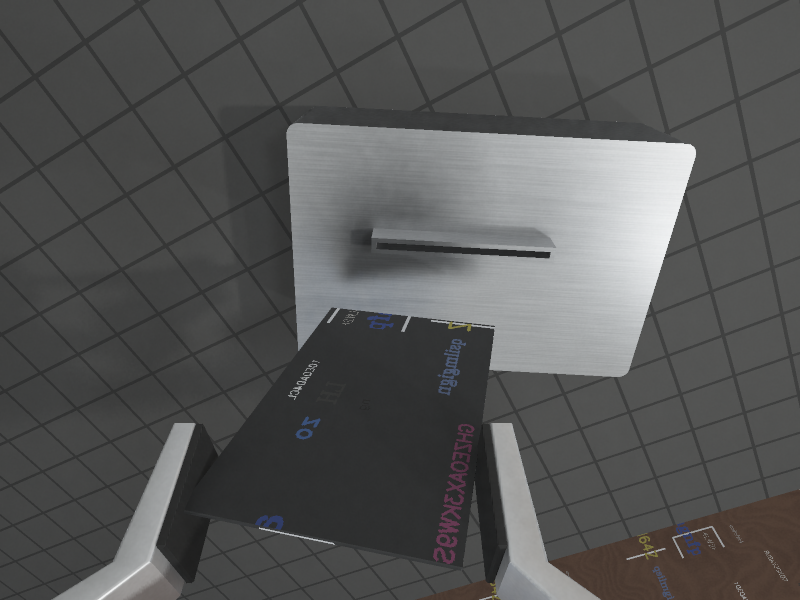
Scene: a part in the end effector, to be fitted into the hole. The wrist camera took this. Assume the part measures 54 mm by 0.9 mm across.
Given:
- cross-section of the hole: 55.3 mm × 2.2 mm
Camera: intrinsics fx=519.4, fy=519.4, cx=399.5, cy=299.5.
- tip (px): (410, 317)
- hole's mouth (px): (463, 250)
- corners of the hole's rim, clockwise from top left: (376, 242), (550, 252), (548, 258), (376, 249)
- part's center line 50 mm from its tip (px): (368, 413)
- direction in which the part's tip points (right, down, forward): [0.22, -0.43, 0.87]
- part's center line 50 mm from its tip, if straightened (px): (408, 421)
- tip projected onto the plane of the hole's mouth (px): (411, 306)
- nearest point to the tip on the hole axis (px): (464, 259)
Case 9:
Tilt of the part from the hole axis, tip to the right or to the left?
right
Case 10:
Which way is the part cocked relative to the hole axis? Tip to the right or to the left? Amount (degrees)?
right, 11 degrees
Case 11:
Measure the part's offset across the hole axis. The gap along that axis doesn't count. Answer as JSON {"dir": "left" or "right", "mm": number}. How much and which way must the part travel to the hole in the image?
{"dir": "right", "mm": 18.3}
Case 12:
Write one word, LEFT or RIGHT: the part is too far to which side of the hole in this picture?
LEFT
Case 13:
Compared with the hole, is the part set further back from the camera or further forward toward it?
Further back
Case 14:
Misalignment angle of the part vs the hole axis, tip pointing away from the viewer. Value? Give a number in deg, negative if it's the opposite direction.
3
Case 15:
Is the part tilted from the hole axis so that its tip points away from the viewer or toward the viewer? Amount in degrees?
away, 3 degrees
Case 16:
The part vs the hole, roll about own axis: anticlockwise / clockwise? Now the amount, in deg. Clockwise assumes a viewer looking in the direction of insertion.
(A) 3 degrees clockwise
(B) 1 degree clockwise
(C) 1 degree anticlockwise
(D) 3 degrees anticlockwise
D
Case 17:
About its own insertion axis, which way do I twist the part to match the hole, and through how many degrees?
Clockwise, through 3 degrees.
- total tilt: 11 degrees
